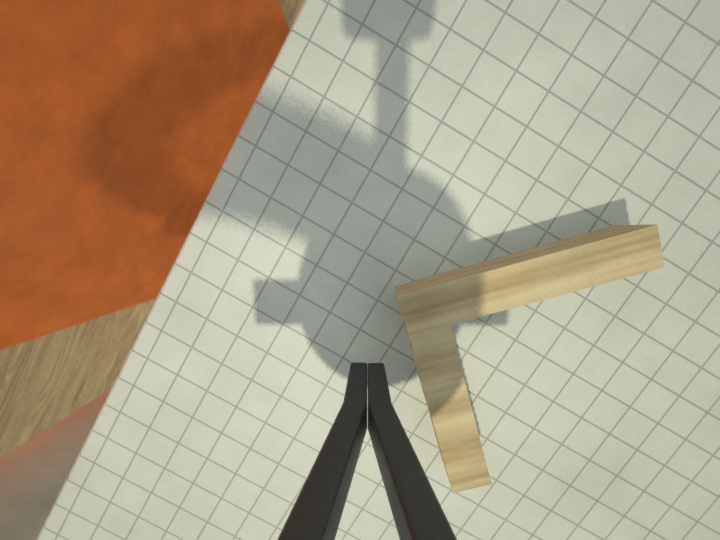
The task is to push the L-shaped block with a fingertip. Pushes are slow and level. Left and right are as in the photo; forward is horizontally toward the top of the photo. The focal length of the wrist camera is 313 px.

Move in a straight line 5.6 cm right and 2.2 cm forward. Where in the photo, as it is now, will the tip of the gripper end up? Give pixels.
(483, 335)

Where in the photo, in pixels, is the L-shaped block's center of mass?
(485, 330)

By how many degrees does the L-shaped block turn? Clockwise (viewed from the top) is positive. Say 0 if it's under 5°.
0

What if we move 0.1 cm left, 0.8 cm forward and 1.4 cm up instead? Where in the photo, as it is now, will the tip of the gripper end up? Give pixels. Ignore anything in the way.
(364, 374)
